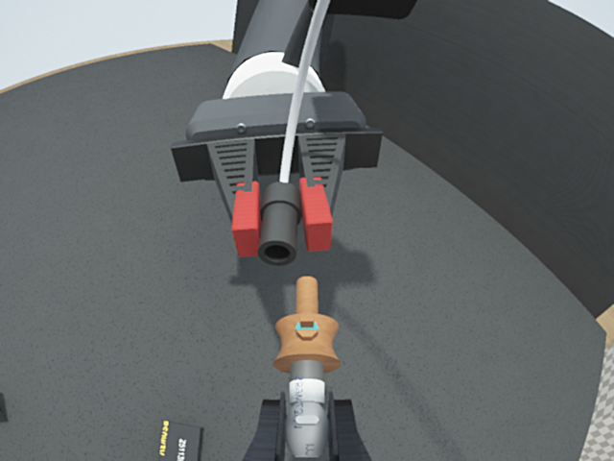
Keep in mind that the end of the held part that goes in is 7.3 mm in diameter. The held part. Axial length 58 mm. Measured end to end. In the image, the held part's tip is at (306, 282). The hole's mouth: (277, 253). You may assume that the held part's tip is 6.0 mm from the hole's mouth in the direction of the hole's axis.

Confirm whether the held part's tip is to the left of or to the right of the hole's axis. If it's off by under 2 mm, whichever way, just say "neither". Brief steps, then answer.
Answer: Tip at (306, 282), hole at (277, 253)
Gap along the axis ≈ 6.0 mm
Pushed straight in, it lands at (306, 268)
Its miss has a component of 30.5 px to the right
Scale that way ≈ 2.82 px/mm
Offset = 30.5 / 2.82 = 10.8 mm
Answer: Right

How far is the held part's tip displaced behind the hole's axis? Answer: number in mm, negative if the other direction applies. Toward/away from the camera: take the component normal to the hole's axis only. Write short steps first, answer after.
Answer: Tip at (306, 282), hole at (277, 253)
Gap along the axis ≈ 6.0 mm
Pushed straight in, it lands at (306, 268)
Its miss has a component of 13.6 px away from the viewer
Scale that way ≈ 1.76 px/mm
Offset = 13.6 / 1.76 = 7.7 mm
Answer: 7.7
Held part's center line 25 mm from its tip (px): (306, 348)
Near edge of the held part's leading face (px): (307, 276)
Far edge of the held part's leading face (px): (306, 287)
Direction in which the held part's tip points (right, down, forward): [0.00, -0.71, 0.70]
